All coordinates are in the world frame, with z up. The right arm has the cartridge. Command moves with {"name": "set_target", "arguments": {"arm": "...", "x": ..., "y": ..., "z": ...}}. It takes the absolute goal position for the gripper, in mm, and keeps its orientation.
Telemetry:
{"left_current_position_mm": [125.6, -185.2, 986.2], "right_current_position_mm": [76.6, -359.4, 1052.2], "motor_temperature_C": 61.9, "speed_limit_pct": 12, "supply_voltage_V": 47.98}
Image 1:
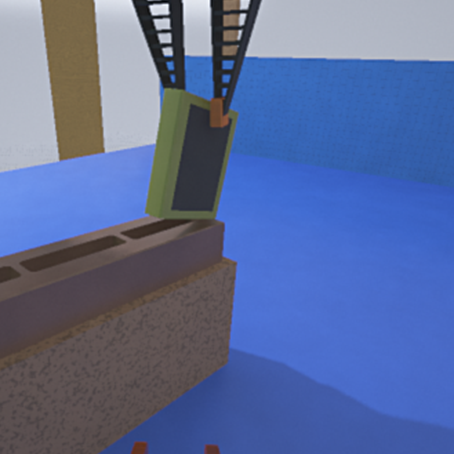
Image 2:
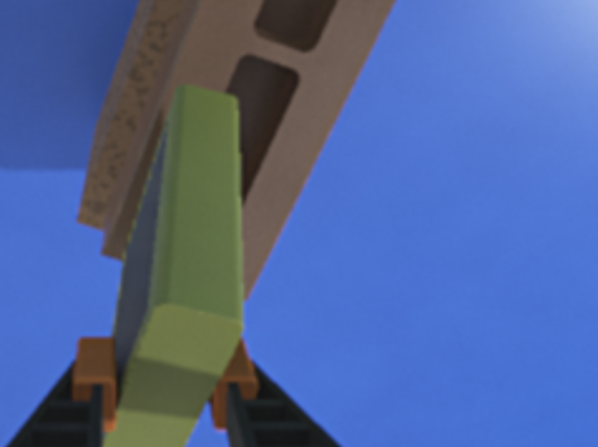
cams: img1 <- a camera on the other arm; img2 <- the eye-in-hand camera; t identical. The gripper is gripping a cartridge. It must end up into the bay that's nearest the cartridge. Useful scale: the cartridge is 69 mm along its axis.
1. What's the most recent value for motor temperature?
61.9 C
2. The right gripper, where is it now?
[76.6, -359.4, 1052.2]
